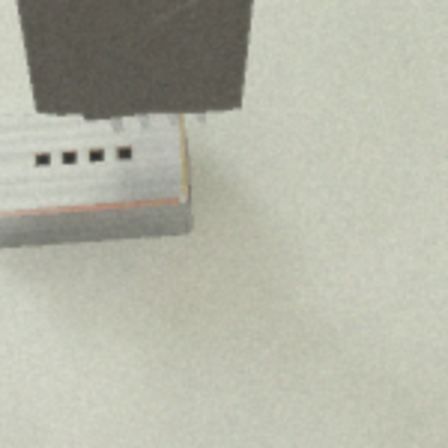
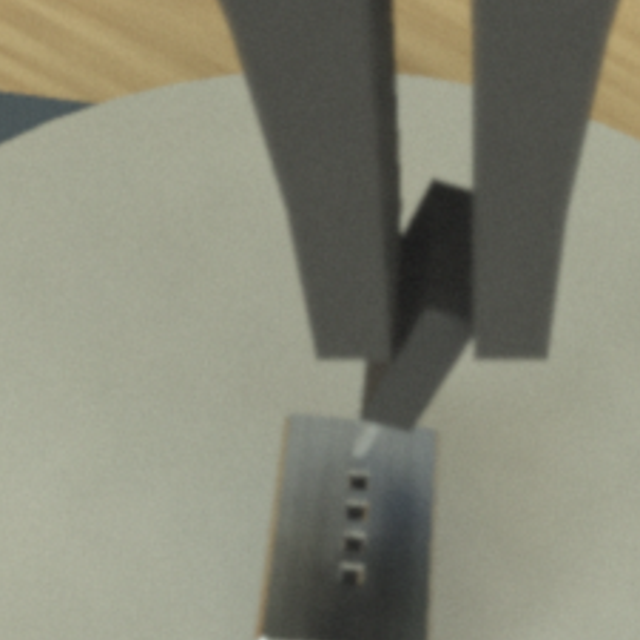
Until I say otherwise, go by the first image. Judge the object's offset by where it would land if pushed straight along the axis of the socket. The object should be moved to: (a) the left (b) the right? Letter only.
a
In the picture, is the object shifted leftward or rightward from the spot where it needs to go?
It's shifted rightward.
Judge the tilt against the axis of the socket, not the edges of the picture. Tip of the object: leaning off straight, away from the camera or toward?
Away
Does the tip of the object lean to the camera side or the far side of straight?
It leans to the far side, by 12°.
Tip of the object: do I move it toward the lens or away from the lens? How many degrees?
Toward the lens, 12°
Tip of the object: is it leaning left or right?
Right.
